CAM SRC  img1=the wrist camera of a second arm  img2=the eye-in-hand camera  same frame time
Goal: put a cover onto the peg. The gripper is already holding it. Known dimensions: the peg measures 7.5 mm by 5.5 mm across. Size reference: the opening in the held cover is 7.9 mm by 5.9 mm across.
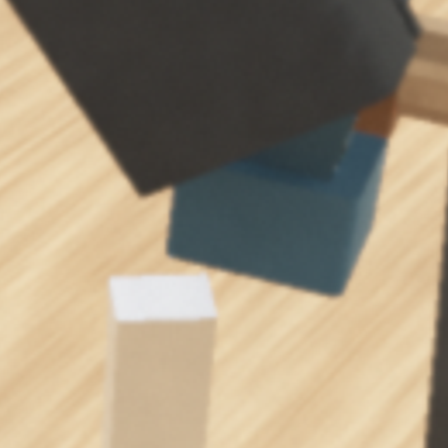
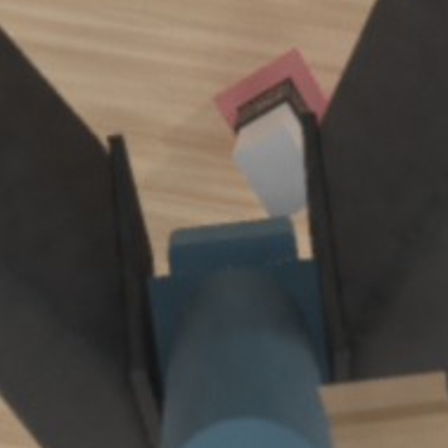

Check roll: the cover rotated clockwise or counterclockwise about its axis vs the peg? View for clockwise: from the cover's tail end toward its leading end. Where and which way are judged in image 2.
clockwise
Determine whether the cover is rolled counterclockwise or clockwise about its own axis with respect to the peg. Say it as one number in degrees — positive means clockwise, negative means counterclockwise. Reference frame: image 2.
24
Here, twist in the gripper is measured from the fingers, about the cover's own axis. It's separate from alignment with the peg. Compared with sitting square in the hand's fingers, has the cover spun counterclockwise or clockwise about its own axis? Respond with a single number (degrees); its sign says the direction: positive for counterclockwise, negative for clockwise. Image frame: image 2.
0
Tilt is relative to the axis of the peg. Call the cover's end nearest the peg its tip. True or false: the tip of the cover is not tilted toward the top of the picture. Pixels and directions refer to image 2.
False
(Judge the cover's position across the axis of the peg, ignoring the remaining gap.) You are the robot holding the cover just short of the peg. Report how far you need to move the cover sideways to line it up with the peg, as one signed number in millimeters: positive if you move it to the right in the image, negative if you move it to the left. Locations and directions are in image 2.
+3.5 mm
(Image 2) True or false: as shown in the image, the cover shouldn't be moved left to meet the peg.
True
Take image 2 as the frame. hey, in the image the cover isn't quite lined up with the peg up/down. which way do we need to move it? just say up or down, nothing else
up
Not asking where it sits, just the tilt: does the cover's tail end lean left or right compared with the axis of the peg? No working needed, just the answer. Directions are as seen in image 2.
right
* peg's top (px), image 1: x=162, y=297
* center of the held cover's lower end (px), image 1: x=270, y=242
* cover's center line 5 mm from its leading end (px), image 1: x=279, y=180
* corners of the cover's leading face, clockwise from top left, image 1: x=204, y=185, x=375, y=225, x=340, y=303, x=161, y=259
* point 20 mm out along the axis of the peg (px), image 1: x=178, y=61
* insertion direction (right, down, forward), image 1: [-0.02, 0.77, 0.64]
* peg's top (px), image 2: x=279, y=175
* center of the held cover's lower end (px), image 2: x=239, y=293
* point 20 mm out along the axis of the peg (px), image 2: x=277, y=204
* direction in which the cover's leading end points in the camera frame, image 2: [-0.08, -0.29, 0.95]
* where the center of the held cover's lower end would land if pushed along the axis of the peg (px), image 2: x=242, y=274
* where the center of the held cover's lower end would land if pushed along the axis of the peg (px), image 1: x=258, y=355
